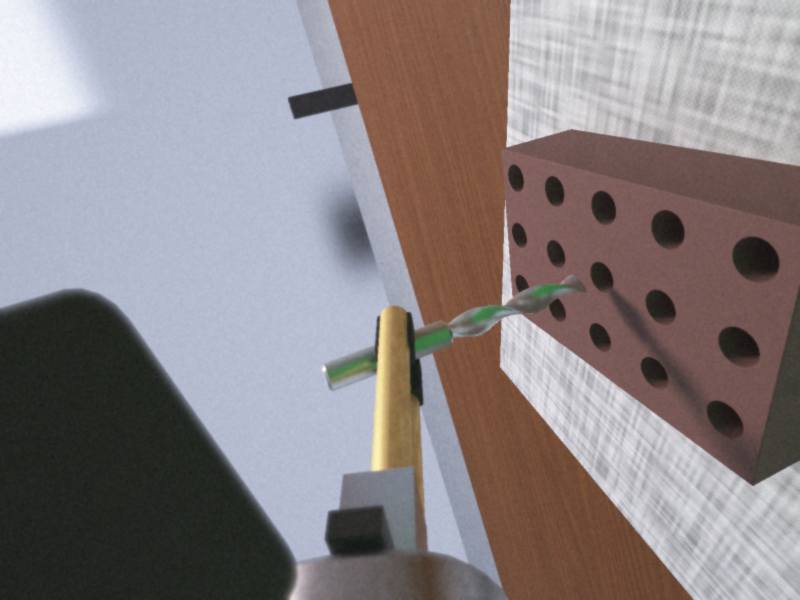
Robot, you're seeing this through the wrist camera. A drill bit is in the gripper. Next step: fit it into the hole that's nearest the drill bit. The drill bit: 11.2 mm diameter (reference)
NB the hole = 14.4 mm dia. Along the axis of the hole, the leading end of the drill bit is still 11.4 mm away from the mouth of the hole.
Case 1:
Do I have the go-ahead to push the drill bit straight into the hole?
Yes. It's lined up and straight, so push it straight in.
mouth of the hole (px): (601, 277)
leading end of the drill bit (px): (578, 283)
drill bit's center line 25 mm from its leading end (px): (529, 302)
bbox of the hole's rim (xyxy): [590, 261, 613, 292]
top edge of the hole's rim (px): (595, 262)
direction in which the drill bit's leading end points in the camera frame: [0.92, -0.32, 0.24]
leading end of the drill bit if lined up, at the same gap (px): (579, 285)
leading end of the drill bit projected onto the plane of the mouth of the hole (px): (600, 275)
